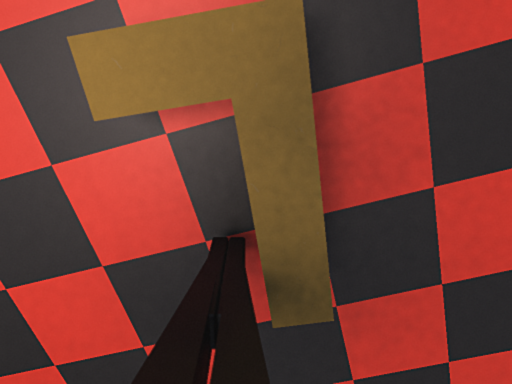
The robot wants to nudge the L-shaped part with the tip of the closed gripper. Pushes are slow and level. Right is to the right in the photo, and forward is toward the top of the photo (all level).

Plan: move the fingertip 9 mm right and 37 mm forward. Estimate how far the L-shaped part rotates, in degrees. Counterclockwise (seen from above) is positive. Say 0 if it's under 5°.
14
